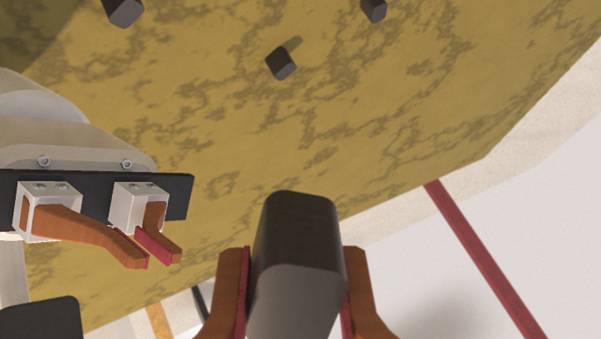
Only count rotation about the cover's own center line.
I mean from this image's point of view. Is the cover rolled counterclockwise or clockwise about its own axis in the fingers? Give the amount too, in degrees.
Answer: Clockwise, 13.8 degrees

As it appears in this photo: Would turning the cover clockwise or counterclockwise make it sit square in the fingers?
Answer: Counterclockwise

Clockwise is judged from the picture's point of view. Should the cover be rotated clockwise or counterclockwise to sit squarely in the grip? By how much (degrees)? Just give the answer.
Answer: Counterclockwise, 13.8 degrees

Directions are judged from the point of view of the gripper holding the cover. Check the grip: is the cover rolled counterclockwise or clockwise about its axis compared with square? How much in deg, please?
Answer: Clockwise, 13.8 degrees
